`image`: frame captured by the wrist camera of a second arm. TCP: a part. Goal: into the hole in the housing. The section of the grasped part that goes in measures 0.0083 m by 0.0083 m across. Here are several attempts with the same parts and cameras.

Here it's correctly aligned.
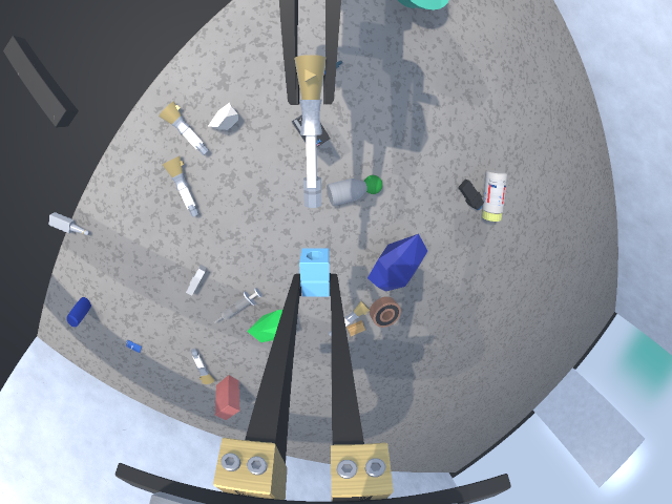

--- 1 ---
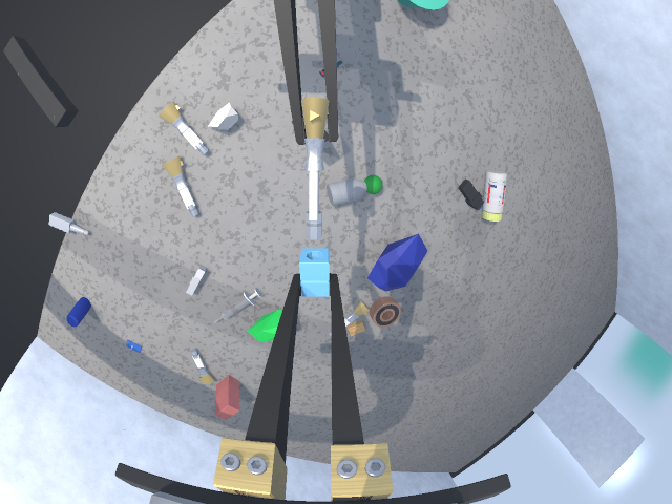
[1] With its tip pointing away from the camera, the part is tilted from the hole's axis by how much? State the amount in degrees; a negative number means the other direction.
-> -10.2
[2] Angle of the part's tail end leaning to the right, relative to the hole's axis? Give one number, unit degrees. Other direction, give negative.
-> 1.9
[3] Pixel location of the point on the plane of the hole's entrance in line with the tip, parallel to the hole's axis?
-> (314, 253)

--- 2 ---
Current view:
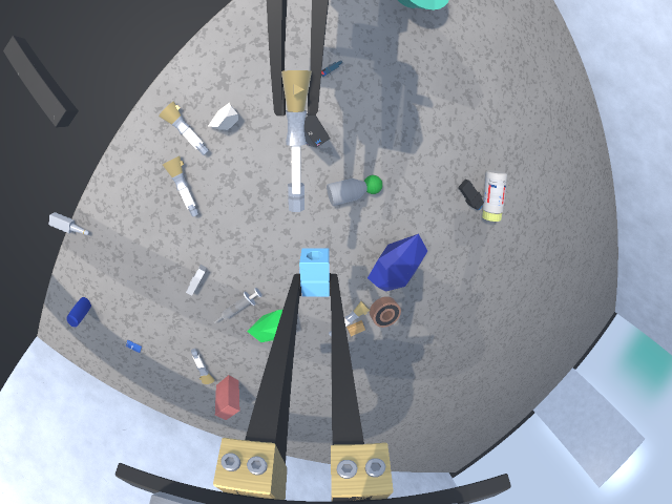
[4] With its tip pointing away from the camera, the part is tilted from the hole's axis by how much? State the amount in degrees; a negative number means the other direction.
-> 1.8
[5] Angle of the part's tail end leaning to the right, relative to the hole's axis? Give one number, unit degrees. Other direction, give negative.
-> 1.9
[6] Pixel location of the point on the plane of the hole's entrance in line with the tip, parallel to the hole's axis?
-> (298, 248)

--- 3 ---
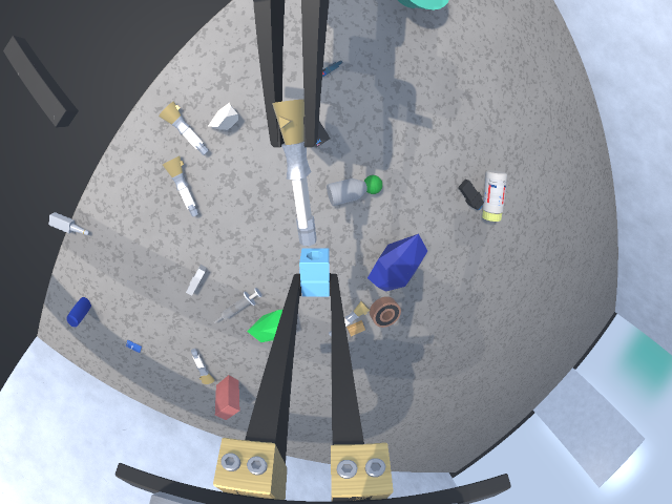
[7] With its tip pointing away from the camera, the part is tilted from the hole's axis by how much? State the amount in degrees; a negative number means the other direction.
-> -1.6
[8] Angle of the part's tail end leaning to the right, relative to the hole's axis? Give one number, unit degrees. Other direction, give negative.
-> -5.1
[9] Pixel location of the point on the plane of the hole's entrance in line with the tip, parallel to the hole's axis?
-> (309, 259)

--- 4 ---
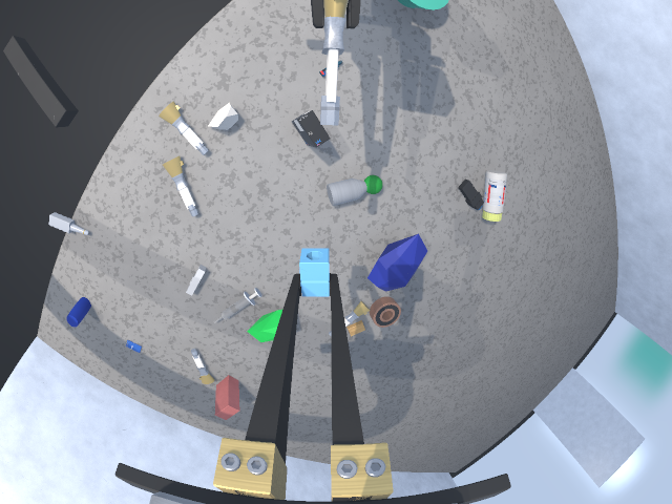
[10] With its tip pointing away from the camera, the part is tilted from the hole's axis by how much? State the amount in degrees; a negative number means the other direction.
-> -4.9
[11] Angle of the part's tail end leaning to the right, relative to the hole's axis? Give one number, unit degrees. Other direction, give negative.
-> 2.5
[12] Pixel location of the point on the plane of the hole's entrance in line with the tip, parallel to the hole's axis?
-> (329, 251)

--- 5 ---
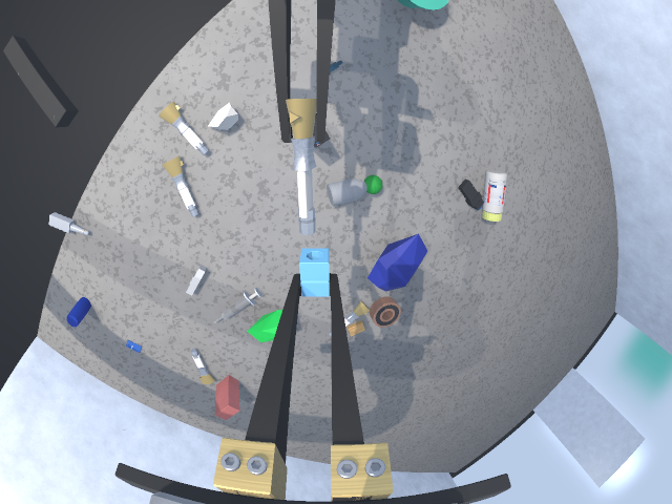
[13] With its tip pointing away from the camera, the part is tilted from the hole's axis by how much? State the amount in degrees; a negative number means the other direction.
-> -3.1
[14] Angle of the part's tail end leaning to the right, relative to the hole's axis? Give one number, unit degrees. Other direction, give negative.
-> -0.5
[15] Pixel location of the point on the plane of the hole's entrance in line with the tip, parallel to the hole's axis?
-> (308, 248)

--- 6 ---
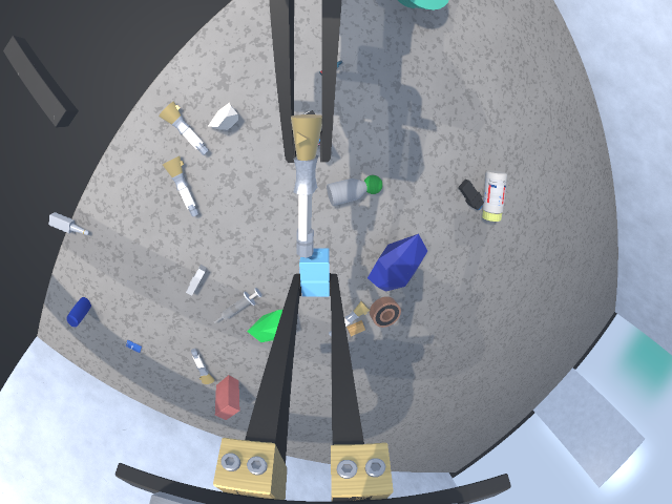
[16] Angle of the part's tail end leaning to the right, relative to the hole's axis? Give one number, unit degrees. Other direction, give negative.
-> 3.0
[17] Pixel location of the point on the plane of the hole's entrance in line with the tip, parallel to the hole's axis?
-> (305, 258)

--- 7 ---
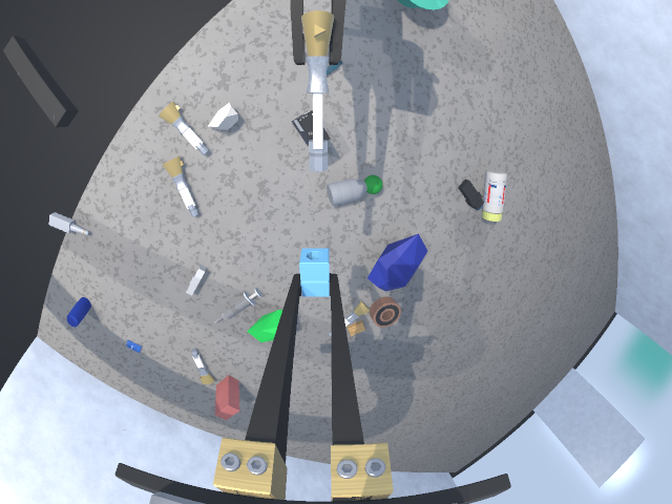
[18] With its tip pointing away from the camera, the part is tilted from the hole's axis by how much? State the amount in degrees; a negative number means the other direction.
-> 0.0
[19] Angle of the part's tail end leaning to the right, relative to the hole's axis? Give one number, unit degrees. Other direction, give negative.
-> 0.0
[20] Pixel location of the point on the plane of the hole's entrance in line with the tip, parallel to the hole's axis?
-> (320, 257)
